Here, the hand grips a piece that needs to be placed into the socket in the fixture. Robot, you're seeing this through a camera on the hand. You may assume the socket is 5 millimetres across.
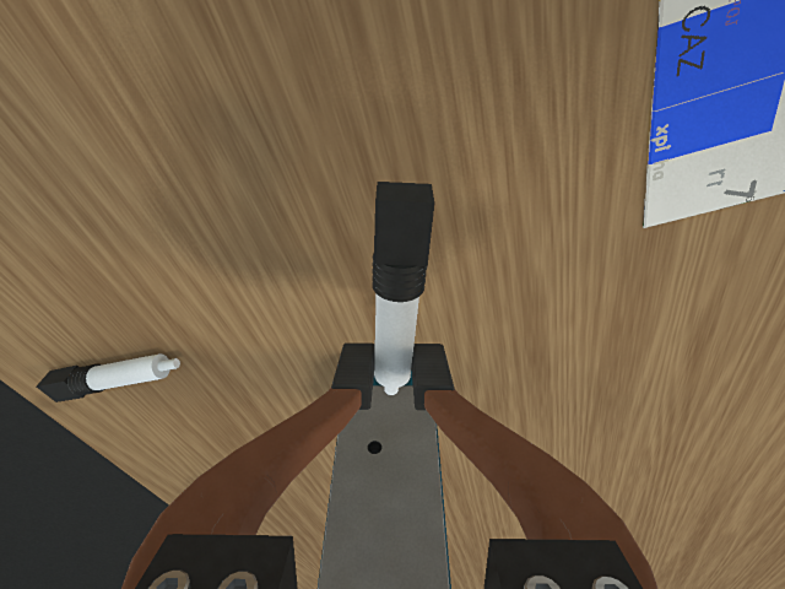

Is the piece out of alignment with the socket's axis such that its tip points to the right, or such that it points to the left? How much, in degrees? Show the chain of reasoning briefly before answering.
Tip at [391, 389]
50 mm back along its center line: [400, 255]
If it were straight, that would be at [392, 255]
The difference has a component of 8.1 px to the right
At about 4.26 px/mm, that's 8.1 / 4.26 = 1.9 mm
Its tail end leans asin(1.9 / 50) = 2° that way, so its tip points to the left
=> Left, 2 degrees
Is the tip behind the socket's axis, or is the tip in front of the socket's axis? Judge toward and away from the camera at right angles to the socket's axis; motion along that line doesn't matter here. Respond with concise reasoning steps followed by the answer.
Tip at [391, 389], socket at [374, 447]
Gap along the axis ≈ 29.1 mm
Pushed straight in, it lands at [390, 440]
Its miss has a component of 6.3 px away from the viewer
Scale that way ≈ 2.58 px/mm
Offset = 6.3 / 2.58 = 2.4 mm
=> Behind
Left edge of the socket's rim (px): [367, 447]
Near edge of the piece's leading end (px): [391, 395]
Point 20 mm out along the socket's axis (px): [373, 413]
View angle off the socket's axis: 30 degrees
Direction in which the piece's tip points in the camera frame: [-0.04, 0.78, 0.63]
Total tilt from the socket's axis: 2 degrees
